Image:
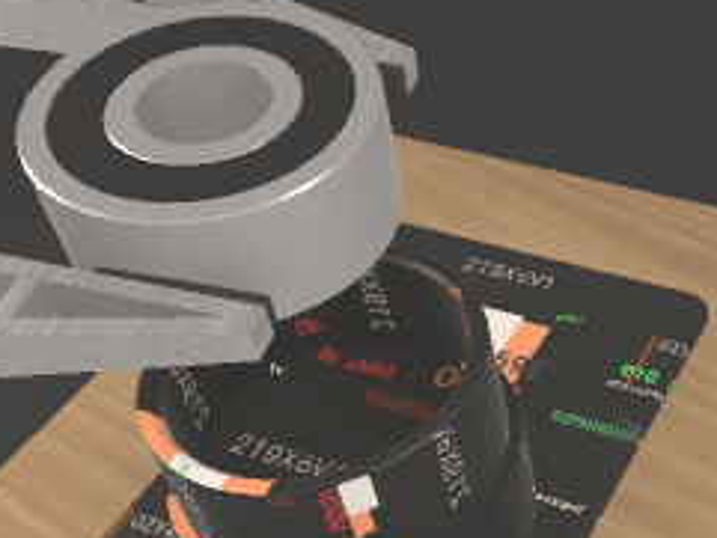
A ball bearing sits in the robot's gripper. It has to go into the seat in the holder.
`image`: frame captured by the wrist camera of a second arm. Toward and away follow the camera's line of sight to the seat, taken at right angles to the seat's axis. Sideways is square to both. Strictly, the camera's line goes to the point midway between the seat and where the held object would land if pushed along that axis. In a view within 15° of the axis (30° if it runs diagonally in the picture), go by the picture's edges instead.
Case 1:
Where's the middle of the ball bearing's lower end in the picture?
[240, 211]
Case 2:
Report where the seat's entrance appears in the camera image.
[316, 355]
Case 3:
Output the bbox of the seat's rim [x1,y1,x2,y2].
[156, 255, 468, 475]
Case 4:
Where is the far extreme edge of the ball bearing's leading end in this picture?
[207, 117]
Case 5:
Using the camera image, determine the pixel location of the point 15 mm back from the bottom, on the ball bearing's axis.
[211, 122]
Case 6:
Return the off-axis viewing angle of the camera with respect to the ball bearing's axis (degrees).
48°
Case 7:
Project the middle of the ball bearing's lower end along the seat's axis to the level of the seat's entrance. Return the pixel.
[280, 318]
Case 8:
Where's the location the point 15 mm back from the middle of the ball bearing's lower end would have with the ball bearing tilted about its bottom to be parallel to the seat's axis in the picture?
[205, 116]
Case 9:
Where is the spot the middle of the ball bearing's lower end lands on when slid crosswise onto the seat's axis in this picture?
[277, 248]
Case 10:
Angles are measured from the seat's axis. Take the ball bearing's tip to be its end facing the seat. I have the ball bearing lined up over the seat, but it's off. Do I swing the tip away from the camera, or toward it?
Toward the camera.
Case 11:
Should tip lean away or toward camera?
toward
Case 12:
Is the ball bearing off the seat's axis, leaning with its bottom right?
no
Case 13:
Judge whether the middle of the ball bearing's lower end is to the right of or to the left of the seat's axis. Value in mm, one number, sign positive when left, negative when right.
3
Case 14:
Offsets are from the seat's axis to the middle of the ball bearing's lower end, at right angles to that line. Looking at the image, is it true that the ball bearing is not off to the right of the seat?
Yes
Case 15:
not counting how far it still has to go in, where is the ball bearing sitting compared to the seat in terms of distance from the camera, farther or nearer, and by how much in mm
farther, 10 mm
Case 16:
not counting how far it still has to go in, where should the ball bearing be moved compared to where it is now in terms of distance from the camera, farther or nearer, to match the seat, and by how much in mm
nearer, 10 mm
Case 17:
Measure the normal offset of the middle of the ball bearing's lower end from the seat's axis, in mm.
10 mm
